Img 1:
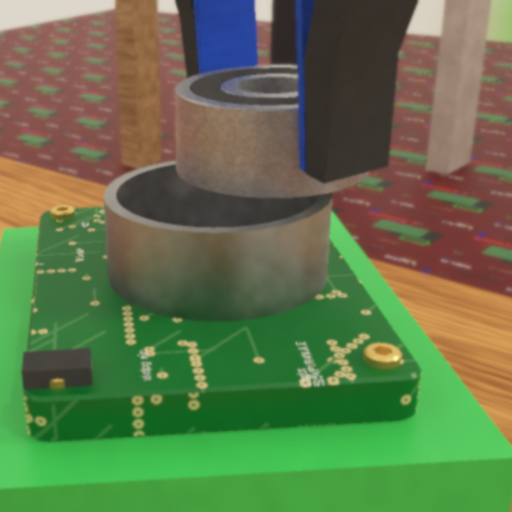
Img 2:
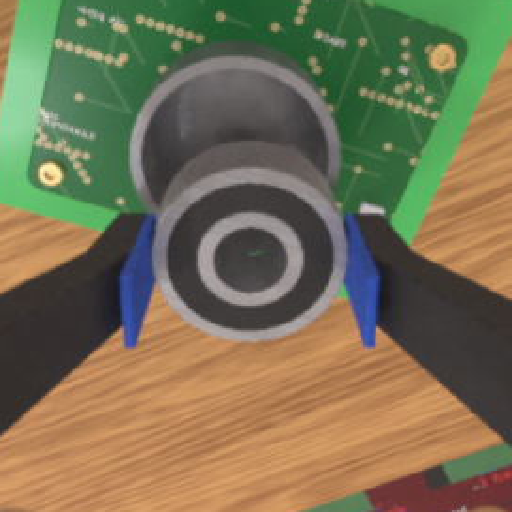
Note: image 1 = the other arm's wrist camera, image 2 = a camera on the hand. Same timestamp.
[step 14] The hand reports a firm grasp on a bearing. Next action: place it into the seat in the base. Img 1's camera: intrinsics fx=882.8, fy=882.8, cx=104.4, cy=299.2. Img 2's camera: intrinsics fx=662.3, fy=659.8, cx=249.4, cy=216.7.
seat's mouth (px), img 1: [216, 190]
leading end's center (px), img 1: [271, 166]
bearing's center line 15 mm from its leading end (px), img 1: [273, 88]
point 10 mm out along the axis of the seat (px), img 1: [216, 138]
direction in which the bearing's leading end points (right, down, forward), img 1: [0.05, 0.90, 0.44]
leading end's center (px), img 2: [249, 224]
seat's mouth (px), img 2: [235, 162]
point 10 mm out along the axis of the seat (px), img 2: [235, 180]
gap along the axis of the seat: 2 mm
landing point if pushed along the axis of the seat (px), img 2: [248, 220]
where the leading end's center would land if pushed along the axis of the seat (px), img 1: [270, 176]

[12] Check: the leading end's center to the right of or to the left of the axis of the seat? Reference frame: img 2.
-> right

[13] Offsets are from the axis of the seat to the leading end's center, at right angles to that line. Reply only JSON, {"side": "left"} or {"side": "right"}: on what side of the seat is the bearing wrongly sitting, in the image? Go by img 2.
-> {"side": "right"}

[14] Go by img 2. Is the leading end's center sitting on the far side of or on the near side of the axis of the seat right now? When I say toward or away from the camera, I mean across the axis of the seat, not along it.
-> far side

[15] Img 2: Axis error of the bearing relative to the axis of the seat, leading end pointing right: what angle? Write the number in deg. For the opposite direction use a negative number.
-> 0
